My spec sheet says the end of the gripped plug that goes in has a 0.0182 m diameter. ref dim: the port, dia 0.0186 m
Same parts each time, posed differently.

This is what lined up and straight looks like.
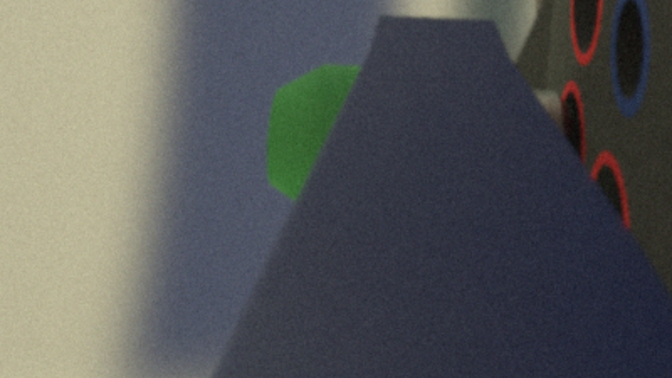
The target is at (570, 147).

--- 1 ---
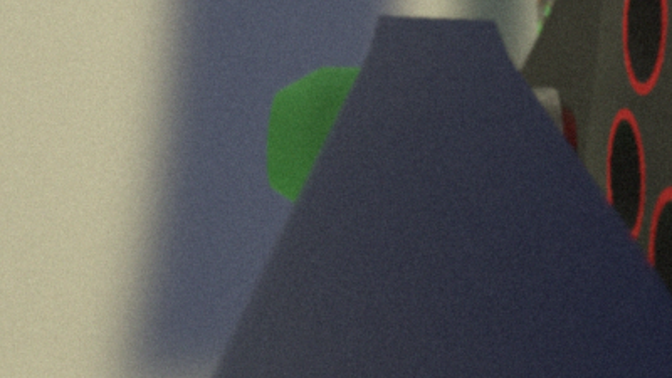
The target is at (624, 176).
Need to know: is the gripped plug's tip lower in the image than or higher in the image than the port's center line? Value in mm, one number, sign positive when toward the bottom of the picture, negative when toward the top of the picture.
-5
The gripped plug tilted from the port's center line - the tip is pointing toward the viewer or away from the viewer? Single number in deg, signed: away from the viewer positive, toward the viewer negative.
0
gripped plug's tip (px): (569, 144)
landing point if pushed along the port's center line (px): (622, 146)
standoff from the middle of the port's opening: 9 mm

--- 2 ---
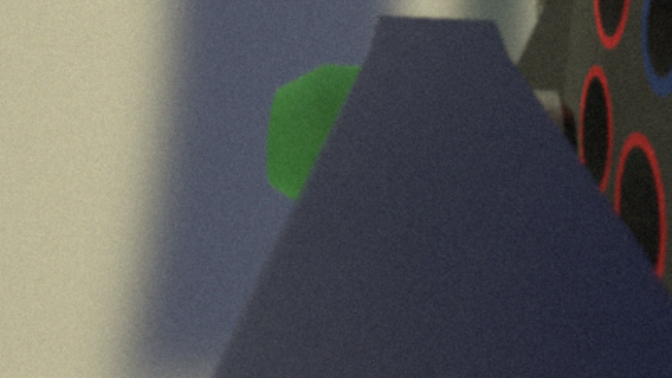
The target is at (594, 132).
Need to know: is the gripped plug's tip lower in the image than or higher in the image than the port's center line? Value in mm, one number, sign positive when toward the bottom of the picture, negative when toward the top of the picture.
3
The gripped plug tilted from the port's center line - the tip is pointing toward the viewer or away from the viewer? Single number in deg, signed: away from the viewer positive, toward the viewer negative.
0
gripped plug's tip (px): (569, 147)
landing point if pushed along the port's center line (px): (592, 148)
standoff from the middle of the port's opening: 4 mm

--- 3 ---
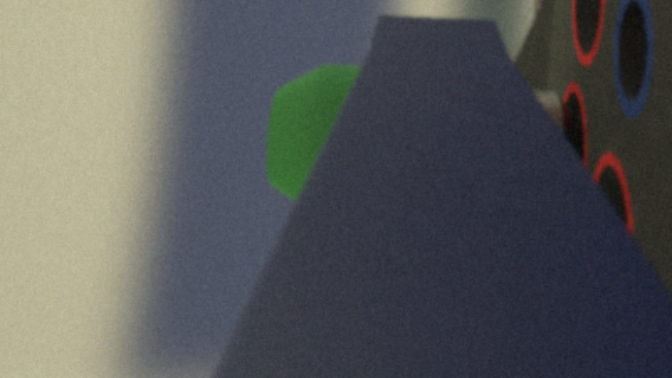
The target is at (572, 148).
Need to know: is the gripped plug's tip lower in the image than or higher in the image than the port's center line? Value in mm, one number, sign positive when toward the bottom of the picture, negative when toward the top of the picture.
0
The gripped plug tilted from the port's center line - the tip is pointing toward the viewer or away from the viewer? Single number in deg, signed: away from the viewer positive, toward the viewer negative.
0
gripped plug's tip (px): (569, 147)
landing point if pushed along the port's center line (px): (572, 147)
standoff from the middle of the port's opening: 1 mm

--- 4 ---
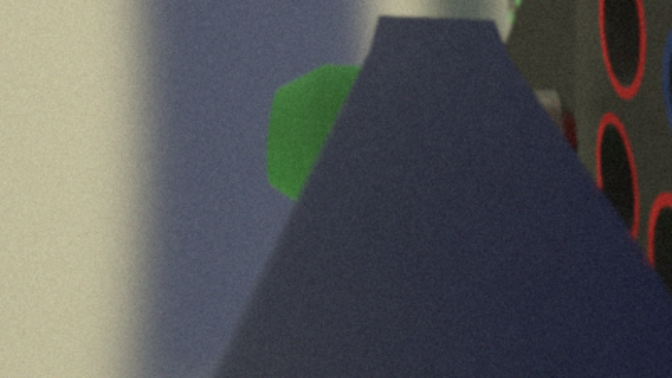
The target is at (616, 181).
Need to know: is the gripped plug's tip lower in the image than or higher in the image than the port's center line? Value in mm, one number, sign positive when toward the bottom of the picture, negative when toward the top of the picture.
-6
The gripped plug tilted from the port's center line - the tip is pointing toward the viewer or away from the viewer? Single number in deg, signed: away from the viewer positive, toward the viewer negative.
-1
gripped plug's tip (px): (569, 147)
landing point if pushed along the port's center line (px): (608, 144)
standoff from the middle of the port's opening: 7 mm

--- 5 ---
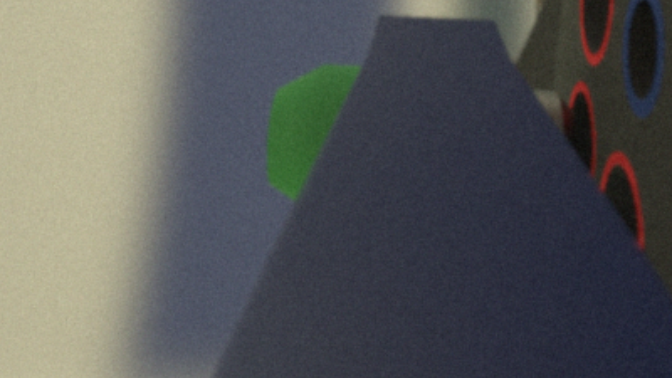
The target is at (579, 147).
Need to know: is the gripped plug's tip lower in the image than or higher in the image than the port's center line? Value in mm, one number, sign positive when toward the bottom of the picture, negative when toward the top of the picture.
0
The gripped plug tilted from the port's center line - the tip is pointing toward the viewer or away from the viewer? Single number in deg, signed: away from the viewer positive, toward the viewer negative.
0
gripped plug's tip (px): (569, 147)
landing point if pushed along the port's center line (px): (579, 147)
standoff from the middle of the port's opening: 2 mm

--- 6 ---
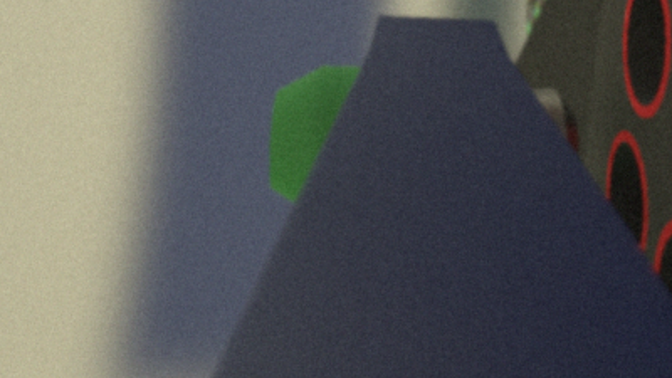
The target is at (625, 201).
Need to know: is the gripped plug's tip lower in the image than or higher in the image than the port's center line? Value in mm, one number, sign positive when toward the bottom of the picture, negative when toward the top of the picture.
-9
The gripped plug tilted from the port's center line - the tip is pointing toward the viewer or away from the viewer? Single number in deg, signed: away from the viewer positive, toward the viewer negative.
3
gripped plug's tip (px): (568, 144)
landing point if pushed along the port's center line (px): (611, 146)
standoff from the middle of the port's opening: 7 mm

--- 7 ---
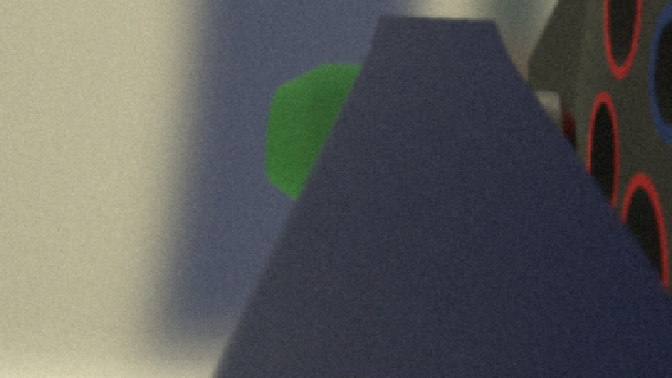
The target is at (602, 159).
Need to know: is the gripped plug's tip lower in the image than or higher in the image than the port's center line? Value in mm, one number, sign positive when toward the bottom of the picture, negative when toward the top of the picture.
-1
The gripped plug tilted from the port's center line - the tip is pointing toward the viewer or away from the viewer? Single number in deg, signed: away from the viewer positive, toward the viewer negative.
0
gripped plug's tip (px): (569, 149)
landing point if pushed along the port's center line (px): (599, 150)
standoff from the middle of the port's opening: 5 mm
